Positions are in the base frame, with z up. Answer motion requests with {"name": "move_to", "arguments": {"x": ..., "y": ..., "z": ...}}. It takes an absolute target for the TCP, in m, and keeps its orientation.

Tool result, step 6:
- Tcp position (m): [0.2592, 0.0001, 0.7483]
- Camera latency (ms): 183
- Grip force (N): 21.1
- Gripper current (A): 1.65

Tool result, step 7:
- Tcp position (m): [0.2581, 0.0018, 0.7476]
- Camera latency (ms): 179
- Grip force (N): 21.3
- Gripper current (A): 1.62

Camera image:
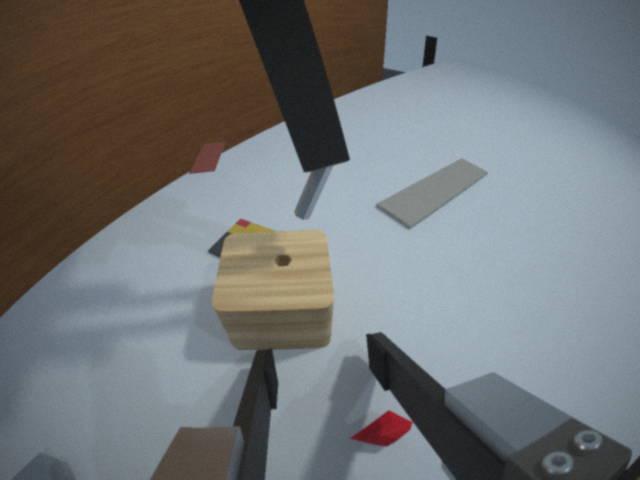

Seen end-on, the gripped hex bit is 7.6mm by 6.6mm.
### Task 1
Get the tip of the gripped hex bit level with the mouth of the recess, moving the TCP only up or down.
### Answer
{"name": "move_to", "arguments": {"x": 0.2581, "y": 0.0018, "z": 0.7289}}
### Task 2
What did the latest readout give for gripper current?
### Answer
1.62 A
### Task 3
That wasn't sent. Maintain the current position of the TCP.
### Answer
{"name": "move_to", "arguments": {"x": 0.2581, "y": 0.0018, "z": 0.7476}}
